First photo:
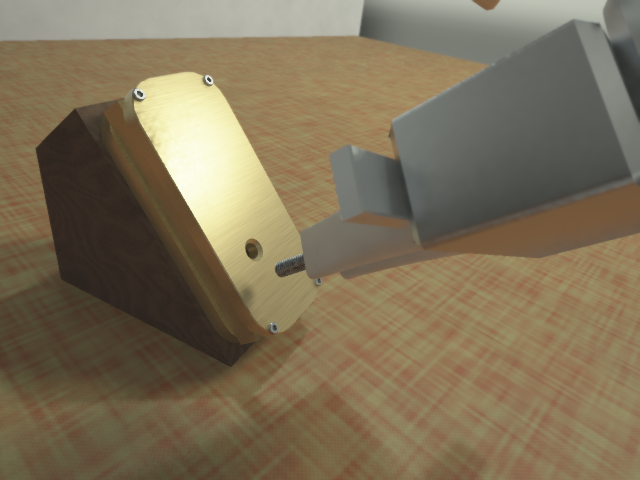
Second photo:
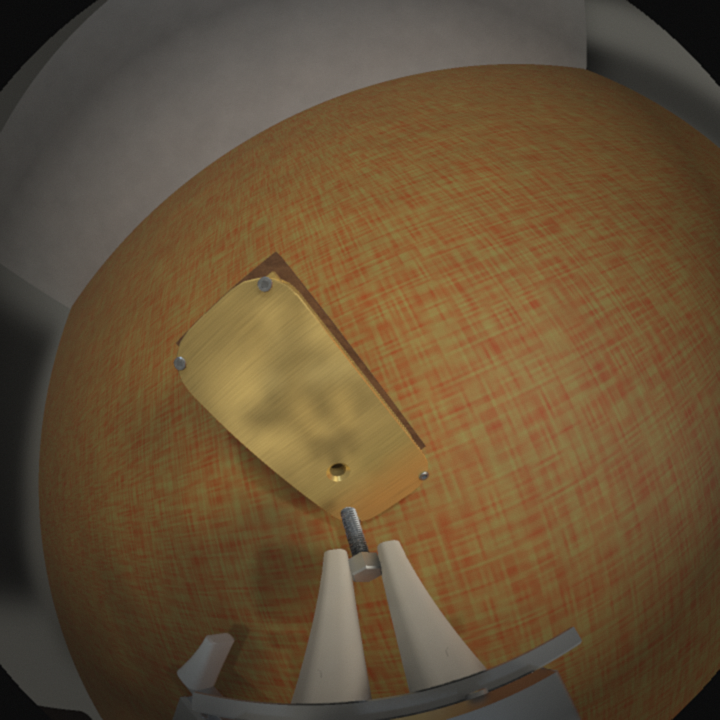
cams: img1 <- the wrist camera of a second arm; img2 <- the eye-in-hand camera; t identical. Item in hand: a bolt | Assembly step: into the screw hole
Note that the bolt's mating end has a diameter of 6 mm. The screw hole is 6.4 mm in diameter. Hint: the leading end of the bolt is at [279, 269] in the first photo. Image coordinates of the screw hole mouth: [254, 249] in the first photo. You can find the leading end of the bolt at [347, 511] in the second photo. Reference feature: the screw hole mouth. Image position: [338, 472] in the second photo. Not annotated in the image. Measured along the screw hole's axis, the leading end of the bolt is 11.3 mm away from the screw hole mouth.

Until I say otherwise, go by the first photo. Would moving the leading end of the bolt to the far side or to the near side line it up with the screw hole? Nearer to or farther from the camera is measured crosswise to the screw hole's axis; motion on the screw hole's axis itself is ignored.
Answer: far side

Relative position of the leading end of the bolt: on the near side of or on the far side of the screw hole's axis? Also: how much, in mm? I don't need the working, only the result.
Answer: near side, 2.9 mm

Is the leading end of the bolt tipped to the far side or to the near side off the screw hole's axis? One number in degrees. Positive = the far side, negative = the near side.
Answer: -1

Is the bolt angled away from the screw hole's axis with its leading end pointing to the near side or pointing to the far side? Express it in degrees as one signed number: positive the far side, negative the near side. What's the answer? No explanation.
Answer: -1

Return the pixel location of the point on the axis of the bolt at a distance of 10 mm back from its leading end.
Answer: [300, 262]

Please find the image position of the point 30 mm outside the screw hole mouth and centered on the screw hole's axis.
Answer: [312, 226]

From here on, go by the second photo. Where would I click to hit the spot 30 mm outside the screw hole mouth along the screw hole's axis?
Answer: [354, 533]

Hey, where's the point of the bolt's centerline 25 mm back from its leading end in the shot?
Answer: [364, 566]

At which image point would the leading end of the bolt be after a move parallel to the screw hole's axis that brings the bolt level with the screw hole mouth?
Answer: [342, 491]

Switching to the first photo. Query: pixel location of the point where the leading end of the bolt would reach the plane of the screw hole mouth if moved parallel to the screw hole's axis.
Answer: [258, 277]
